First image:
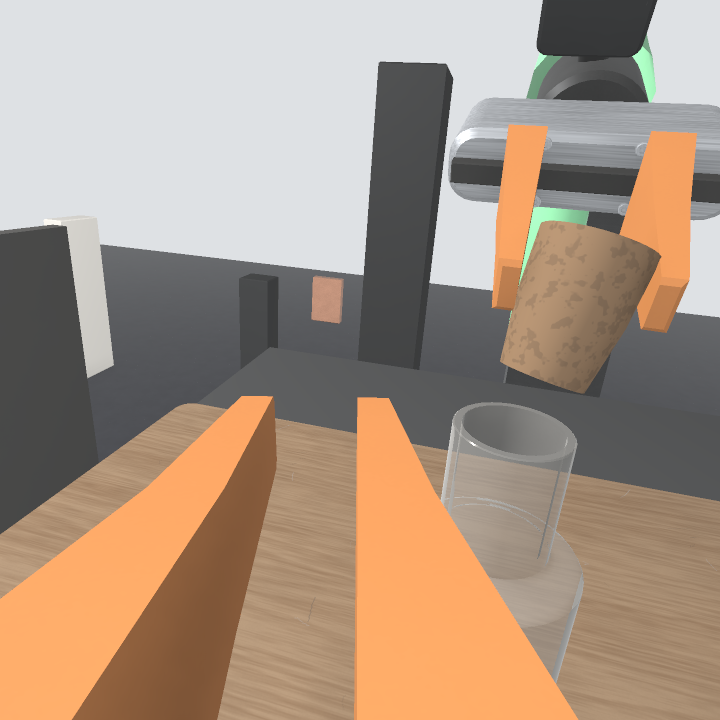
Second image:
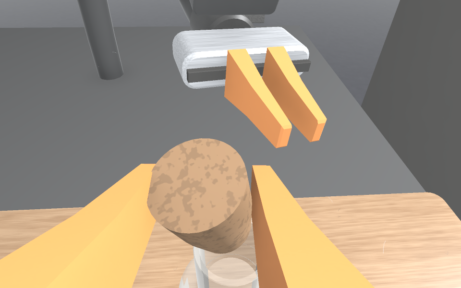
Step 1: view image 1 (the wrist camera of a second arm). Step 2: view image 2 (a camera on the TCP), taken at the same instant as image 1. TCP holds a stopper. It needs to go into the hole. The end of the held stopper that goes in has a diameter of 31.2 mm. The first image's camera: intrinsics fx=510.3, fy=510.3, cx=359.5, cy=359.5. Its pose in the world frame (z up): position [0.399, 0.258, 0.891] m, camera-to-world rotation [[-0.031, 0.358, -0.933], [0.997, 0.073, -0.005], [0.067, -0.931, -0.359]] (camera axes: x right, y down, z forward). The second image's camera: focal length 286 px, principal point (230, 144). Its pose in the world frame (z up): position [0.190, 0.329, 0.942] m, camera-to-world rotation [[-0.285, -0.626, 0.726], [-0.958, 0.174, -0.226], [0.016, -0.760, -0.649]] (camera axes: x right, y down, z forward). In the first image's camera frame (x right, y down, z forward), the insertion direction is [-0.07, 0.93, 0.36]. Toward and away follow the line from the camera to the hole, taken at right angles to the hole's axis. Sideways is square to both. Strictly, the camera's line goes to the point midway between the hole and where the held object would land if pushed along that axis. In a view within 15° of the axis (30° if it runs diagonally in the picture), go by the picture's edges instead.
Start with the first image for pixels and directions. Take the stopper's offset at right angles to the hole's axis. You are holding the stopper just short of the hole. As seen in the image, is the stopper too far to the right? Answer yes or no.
Yes
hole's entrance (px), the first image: (513, 428)
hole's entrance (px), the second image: (232, 245)
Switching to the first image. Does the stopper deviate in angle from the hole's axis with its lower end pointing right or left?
left
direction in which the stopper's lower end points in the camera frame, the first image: [-0.33, 0.93, 0.16]
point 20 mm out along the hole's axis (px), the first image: (525, 368)
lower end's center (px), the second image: (222, 223)
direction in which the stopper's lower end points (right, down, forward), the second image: [0.19, 0.55, 0.81]
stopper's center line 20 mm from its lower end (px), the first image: (568, 312)
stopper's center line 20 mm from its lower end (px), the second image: (211, 206)
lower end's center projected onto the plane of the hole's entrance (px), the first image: (529, 431)
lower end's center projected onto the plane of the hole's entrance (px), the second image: (222, 245)
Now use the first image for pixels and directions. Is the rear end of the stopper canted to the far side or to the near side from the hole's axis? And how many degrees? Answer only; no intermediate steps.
far side, 16 deg
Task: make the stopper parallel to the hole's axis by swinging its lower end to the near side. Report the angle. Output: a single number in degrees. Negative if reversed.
-16
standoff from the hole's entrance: 18.3 mm
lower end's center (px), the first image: (541, 376)
